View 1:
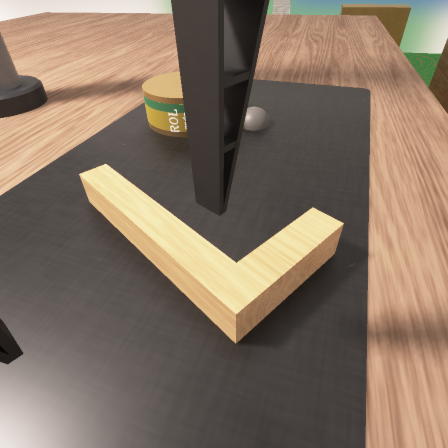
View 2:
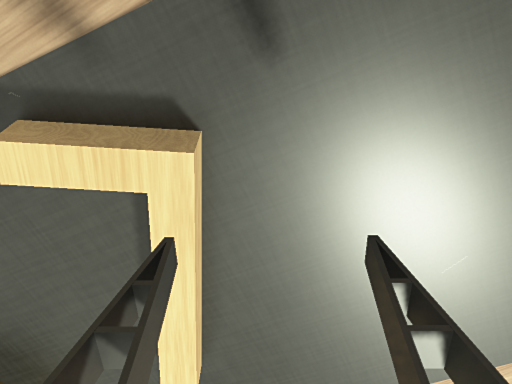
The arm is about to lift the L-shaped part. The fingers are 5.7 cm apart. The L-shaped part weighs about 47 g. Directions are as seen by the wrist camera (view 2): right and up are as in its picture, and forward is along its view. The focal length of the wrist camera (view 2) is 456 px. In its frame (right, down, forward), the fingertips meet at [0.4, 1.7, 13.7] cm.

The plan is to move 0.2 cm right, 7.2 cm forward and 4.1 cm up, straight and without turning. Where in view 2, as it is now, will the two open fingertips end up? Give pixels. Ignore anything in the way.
[207, 141] and [331, 139]

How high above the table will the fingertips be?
-1.8 cm

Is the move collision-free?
No
